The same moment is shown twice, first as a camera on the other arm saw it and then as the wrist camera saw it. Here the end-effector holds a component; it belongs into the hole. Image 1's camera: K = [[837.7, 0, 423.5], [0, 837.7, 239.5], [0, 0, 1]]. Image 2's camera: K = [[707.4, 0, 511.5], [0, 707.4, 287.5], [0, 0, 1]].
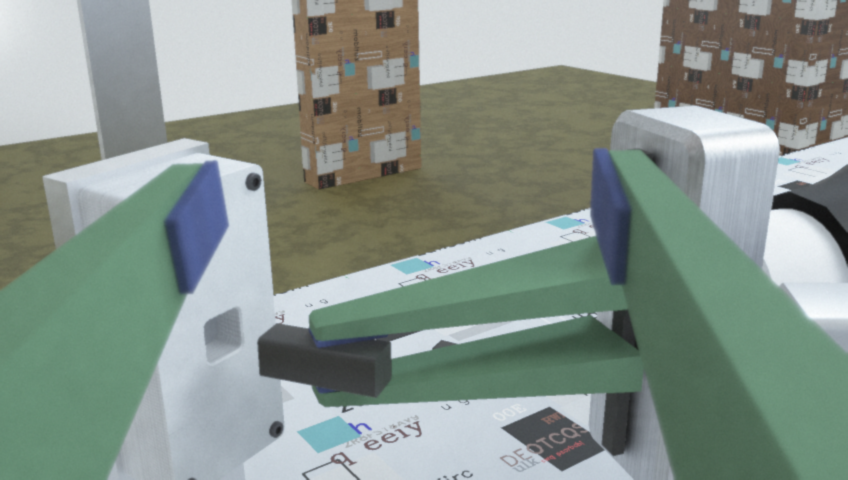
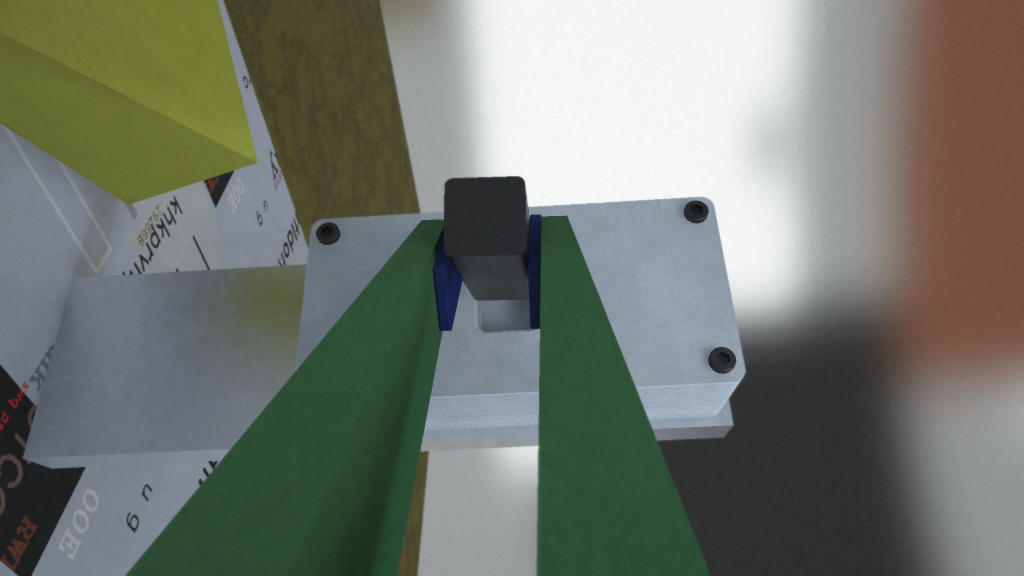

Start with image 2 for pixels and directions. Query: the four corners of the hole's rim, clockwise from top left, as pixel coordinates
[476, 274], [538, 270], [541, 327], [477, 331]

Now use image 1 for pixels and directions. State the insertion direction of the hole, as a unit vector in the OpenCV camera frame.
[-0.82, -0.19, 0.53]

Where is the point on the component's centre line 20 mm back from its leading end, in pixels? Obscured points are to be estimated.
[320, 358]

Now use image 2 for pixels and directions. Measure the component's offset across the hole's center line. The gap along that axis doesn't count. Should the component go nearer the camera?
No

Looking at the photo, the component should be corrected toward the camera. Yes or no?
No

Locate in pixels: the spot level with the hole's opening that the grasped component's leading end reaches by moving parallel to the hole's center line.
[508, 306]

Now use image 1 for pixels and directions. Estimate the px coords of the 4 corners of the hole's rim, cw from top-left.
[203, 323], [239, 306], [243, 347], [209, 366]

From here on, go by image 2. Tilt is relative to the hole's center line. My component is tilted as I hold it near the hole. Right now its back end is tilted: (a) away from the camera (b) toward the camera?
b

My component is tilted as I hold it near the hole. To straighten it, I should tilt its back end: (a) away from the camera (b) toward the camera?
a

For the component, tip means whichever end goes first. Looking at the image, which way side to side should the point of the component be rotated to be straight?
Left

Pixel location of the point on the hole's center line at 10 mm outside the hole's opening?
[506, 283]

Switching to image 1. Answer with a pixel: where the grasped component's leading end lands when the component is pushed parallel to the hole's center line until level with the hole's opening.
[227, 334]

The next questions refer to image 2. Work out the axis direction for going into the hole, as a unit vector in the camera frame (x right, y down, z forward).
[0.06, 0.45, 0.89]

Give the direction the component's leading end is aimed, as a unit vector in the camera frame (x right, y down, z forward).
[0.06, 0.20, 0.98]

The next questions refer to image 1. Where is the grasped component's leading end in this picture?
[269, 349]

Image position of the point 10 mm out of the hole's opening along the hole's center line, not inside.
[244, 343]

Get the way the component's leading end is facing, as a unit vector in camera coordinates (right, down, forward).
[-0.94, -0.12, 0.31]

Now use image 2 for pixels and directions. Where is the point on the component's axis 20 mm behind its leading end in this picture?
[495, 248]

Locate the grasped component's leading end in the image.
[502, 269]

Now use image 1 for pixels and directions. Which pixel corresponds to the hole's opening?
[224, 335]

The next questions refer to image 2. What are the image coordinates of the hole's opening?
[508, 300]

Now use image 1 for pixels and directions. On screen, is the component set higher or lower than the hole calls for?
higher

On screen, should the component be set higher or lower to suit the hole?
lower
